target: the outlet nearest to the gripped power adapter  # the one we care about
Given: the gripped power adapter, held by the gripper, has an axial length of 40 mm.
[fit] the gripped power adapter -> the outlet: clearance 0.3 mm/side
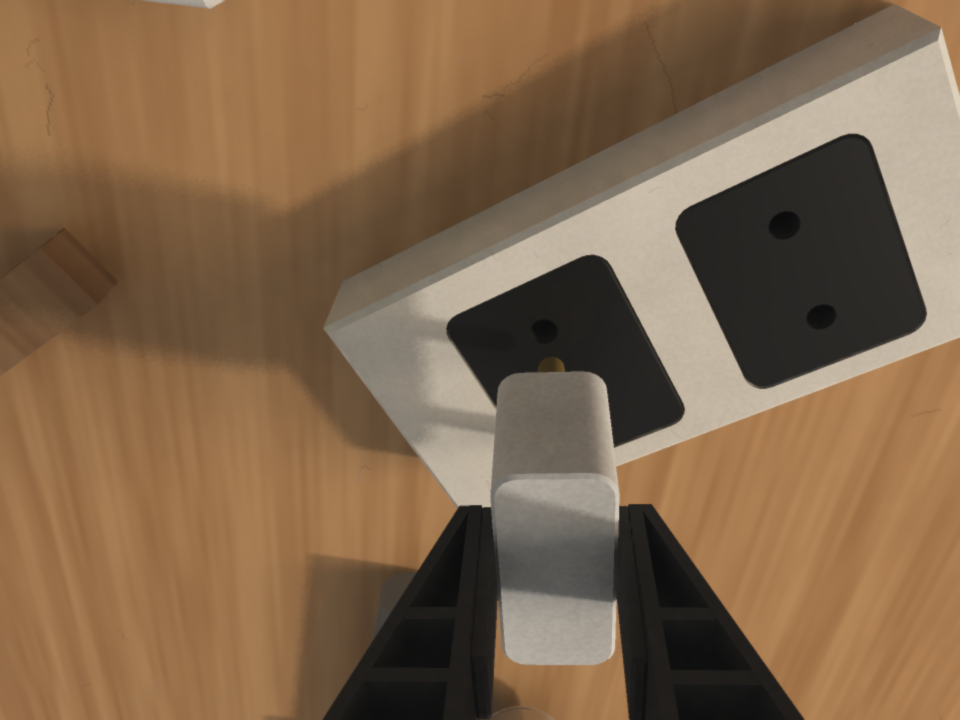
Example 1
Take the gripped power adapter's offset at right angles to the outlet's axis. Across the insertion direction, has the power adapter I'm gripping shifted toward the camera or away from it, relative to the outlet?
It has shifted away from the camera.

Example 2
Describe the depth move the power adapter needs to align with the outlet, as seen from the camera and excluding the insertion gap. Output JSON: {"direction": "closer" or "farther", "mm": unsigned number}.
{"direction": "closer", "mm": 4.6}

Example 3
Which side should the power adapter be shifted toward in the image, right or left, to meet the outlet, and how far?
Right, 3.0 mm

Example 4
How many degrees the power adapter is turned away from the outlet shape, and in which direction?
26° clockwise

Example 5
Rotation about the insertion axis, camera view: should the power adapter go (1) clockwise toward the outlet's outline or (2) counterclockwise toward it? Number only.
2
